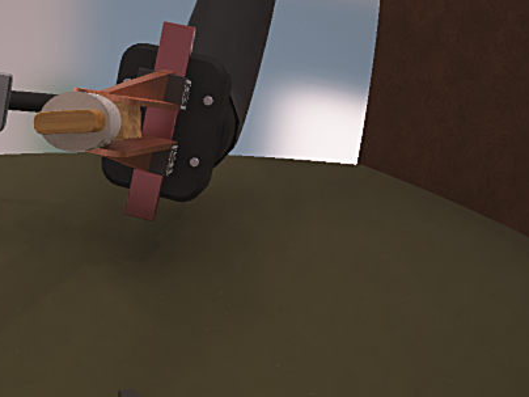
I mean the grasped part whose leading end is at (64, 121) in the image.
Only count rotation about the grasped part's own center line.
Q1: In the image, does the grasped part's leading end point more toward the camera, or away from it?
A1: Toward

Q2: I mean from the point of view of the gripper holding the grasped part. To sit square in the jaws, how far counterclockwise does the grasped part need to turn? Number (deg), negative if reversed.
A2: 13
